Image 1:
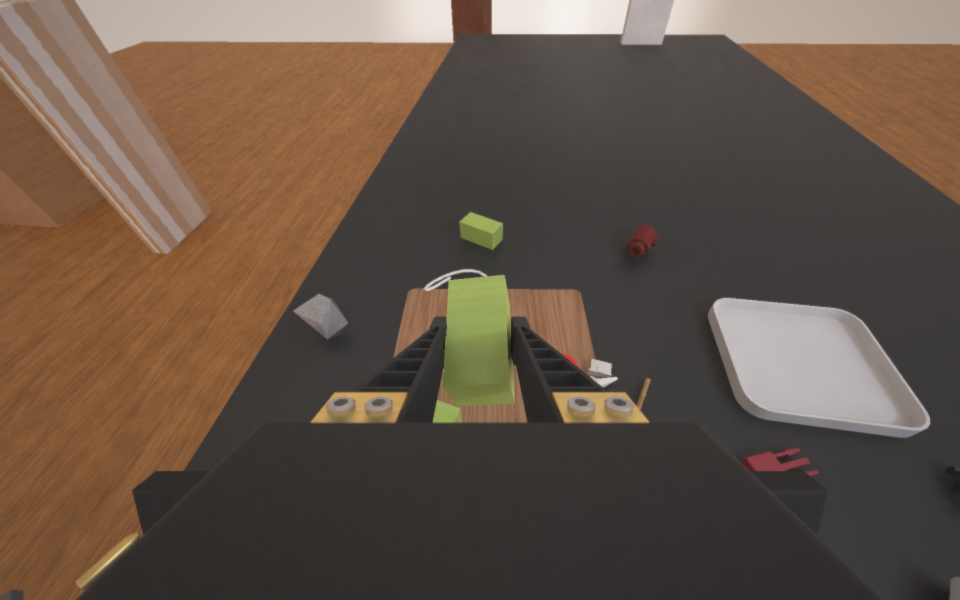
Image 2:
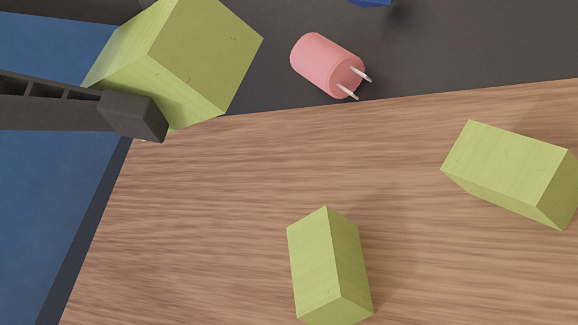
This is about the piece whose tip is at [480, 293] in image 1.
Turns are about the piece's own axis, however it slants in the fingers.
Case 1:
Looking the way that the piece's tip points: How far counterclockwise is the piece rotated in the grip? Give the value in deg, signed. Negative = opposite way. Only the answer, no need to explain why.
+9.3
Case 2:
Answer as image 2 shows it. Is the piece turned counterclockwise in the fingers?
no
